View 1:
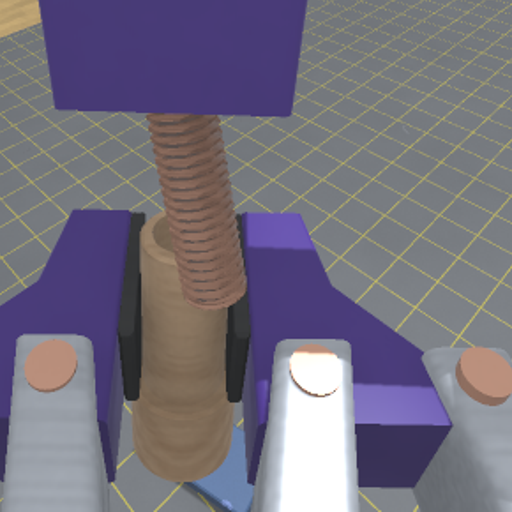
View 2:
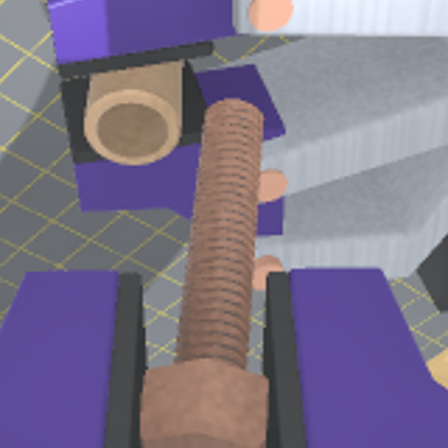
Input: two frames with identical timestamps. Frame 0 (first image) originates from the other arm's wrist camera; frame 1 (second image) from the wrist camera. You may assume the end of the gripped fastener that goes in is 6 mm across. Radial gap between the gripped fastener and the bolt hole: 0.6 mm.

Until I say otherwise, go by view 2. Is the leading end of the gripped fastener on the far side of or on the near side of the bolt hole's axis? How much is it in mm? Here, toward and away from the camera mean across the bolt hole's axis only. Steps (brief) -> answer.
View 2: tip at (234, 117), bolt hole at (132, 131)
View 1: tip at (215, 289), bolt hole at (186, 231)
Let g be the gap along the axis, d the offset away from view 2's camera, and s the offset to the right in view 2
s ≈ 10.1 mm
In view 2 it looks -2.2 mm out along the axis: 0.64 g + 0.76 d - 0.06 s = -2.2
In view 1 it looks 2.7 mm across the axis (right is positive): -1.0 d - 0.06 s = 2.7
Solving: g = 1.4 mm, d = -3.3 mm
So: near side, 3.3 mm

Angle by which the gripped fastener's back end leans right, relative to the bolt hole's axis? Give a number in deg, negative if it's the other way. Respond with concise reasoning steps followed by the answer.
Tip at (234, 117)
30 mm back along its center line: (205, 418)
If it were straight, that would be at (247, 380)
The difference has a component of 38.5 px left
At about 13.51 px/mm, that's 38.5 / 13.51 = 2.8 mm
Its back end leans asin(2.8 / 30) = 5° that way, so its tip points right
So: -5

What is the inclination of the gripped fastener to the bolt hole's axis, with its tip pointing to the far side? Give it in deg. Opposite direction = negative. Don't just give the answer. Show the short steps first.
If it were straight, the gripped fastener would be seen about 39° from end-on
It's seen about 50° from end-on
Its back end leans 50 - 39 = 11° to the far side, so its tip points to the near side
So: -11
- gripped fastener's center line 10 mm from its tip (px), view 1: (196, 190)
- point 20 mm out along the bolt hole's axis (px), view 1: (189, 57)
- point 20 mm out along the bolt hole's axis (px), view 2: (118, 284)
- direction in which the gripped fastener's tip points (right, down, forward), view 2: [0.08, -0.74, 0.67]
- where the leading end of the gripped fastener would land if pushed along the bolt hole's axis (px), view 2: (233, 107)
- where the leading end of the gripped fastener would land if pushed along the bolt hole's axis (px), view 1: (214, 303)
